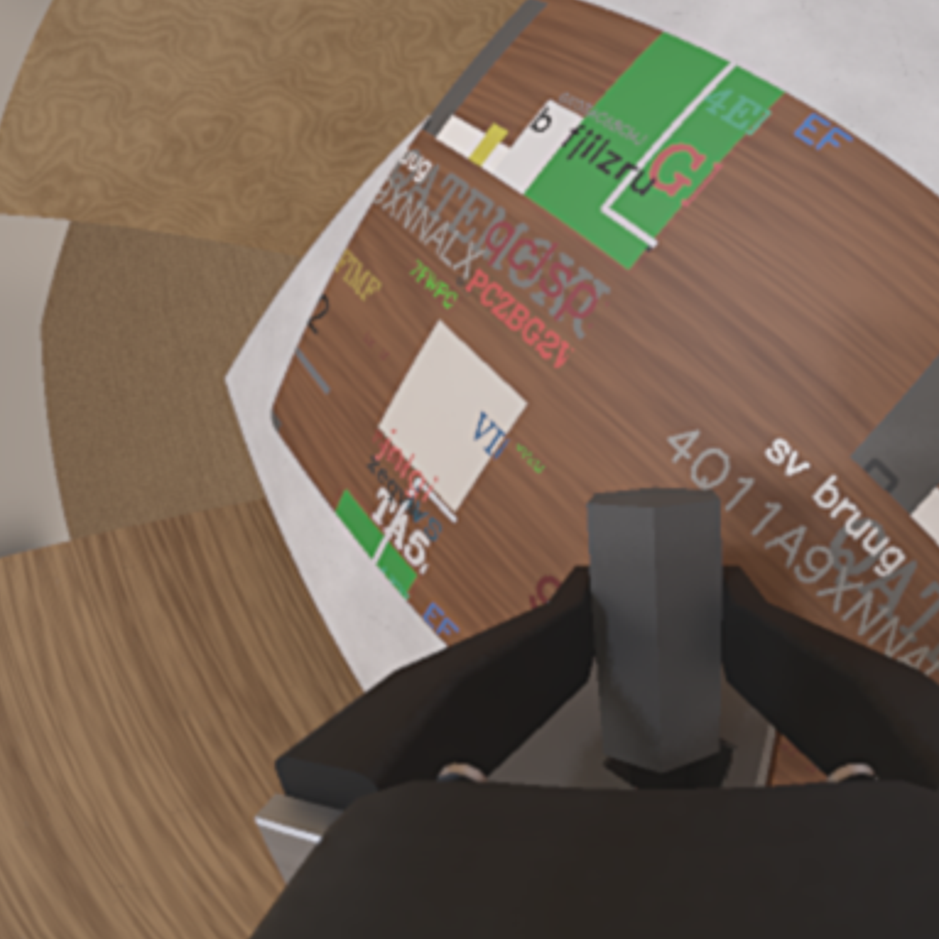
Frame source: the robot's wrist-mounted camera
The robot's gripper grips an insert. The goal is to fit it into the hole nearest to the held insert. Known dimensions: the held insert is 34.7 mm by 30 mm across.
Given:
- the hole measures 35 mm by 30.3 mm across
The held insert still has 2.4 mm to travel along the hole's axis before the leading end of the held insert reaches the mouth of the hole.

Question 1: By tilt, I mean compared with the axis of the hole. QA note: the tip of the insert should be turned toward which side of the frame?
Left
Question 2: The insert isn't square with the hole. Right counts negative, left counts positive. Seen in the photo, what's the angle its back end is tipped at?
2°
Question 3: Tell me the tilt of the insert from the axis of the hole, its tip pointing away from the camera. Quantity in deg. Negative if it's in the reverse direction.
0
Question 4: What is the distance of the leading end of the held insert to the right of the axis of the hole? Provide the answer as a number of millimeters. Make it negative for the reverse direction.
-2.7
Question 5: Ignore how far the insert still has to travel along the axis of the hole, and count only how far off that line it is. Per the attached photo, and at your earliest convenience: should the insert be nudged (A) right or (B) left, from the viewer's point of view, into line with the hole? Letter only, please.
A
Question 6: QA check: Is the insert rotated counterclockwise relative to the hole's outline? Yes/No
Yes
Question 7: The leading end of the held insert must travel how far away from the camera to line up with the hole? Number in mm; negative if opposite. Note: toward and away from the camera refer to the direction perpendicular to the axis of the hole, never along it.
-6.6
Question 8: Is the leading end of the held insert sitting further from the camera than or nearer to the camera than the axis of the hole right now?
further
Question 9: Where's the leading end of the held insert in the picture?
[661, 735]
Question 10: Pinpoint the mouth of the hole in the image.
[671, 756]
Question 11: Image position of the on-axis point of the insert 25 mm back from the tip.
[658, 654]
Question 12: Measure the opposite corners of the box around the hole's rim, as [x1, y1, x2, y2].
[608, 724, 732, 794]
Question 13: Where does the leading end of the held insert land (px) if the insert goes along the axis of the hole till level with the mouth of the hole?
[661, 742]
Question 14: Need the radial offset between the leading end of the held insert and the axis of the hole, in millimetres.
7.1
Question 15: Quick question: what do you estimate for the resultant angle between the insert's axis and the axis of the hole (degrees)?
2
